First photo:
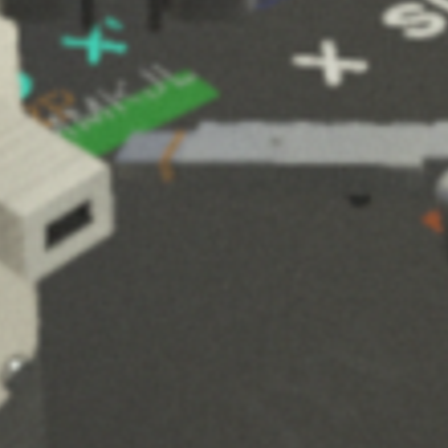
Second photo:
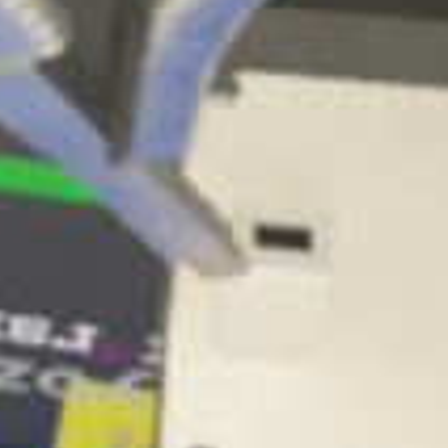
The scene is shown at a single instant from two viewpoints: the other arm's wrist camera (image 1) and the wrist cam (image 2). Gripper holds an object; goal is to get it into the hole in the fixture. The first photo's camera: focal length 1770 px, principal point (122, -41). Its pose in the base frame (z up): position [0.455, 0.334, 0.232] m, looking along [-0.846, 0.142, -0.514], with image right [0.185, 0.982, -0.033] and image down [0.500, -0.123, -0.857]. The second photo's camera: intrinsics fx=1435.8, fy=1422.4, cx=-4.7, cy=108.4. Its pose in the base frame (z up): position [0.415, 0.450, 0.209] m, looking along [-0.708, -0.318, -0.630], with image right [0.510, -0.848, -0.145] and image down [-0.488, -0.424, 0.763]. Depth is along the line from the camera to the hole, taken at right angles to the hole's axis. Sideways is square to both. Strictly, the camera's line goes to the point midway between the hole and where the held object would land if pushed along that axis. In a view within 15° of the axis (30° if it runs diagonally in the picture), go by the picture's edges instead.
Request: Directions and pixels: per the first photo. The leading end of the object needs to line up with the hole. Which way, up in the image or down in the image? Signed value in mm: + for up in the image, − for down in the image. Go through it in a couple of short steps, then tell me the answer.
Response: Tip at (126, 155), hole at (68, 224)
Gap along the axis ≈ 2.5 mm
Pushed straight in, it lands at (111, 146)
Its miss has a component of 88.9 px up in the image
Scale that way ≈ 8.65 px/mm
Offset = 88.9 / 8.65 = 10.3 mm
Final answer: -10.3
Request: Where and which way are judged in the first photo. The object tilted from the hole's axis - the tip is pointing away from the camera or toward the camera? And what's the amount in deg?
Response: 8° toward
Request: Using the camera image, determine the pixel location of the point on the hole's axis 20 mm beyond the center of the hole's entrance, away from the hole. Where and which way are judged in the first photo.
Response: (191, 306)
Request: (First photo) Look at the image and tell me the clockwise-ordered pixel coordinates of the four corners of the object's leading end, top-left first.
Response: (133, 131), (137, 151), (119, 179), (114, 159)
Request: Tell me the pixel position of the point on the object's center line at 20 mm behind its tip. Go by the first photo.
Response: (290, 158)
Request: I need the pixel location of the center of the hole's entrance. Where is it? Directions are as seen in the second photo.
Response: (282, 237)
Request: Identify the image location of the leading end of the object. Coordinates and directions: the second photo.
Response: (226, 269)
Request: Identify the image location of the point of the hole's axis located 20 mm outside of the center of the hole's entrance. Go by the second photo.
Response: (303, 141)
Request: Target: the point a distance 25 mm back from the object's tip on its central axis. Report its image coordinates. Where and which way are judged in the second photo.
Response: (144, 189)
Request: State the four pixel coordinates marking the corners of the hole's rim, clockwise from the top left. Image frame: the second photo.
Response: (255, 223), (310, 229), (310, 251), (255, 246)
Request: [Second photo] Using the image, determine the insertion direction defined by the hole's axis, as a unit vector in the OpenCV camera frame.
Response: [0.03, 0.64, 0.77]
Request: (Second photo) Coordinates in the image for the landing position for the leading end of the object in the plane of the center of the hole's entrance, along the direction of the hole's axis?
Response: (224, 280)
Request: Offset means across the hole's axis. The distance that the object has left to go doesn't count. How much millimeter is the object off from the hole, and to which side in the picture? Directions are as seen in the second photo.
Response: 6.2 mm to the left
